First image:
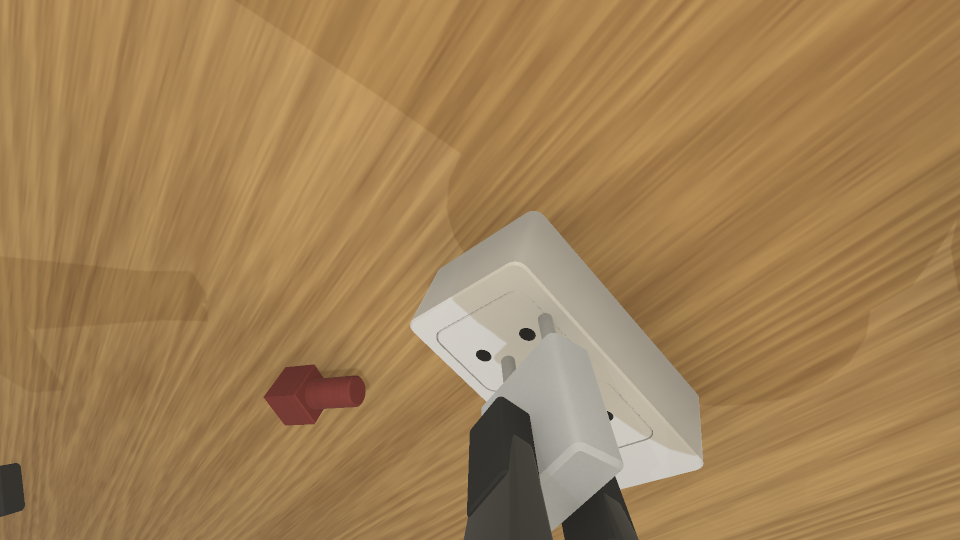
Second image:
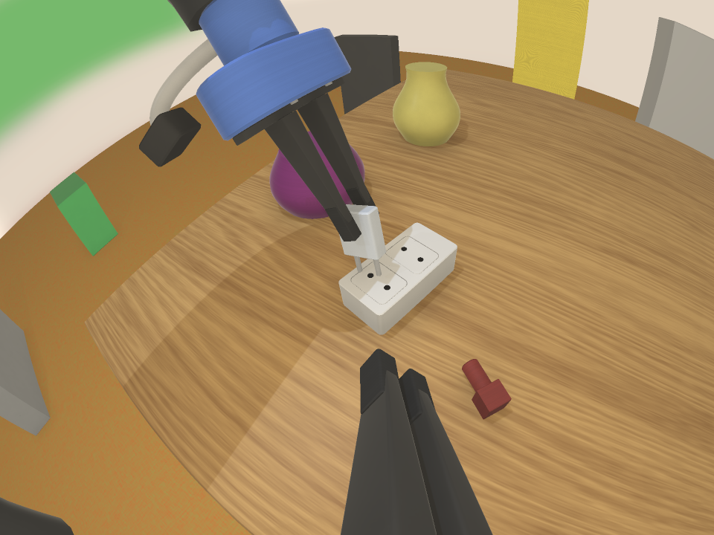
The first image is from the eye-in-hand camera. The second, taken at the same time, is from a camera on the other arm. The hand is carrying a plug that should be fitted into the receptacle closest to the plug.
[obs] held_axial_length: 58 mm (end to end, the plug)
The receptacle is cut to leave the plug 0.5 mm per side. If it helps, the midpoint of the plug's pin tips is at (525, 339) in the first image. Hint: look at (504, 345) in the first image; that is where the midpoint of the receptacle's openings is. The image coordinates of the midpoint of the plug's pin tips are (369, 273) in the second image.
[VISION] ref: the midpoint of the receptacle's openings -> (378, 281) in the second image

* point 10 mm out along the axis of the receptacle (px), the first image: (497, 367)
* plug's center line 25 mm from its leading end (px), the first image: (535, 396)
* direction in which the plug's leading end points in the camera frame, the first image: [-0.03, -0.50, 0.86]
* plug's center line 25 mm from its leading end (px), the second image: (363, 246)
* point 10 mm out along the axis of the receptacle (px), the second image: (378, 273)
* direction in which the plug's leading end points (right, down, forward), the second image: [0.21, 0.84, 0.51]
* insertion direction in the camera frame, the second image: [0.10, 0.66, 0.74]
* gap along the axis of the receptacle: 0.0030 m
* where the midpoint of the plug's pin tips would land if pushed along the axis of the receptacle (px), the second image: (369, 275)
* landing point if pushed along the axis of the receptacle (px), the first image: (527, 333)

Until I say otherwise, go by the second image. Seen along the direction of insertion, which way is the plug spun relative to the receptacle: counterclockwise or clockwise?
It's spun counterclockwise.

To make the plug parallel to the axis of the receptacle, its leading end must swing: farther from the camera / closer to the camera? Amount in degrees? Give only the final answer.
17 deg farther

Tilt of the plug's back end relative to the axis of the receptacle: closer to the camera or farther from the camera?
farther

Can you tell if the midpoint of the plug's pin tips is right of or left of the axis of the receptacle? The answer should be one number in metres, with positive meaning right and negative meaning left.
-0.0068

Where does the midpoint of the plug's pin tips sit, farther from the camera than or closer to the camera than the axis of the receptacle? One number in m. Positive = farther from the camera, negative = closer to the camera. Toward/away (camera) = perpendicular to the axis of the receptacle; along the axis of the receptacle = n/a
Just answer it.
0.0074

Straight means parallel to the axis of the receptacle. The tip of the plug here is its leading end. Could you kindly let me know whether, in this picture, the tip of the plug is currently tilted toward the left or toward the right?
The tip is tilted toward the right.

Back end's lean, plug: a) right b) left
b

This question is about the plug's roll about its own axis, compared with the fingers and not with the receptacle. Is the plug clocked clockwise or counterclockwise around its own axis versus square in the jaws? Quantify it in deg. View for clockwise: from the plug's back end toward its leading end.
1 deg counterclockwise

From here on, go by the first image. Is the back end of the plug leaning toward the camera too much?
Yes
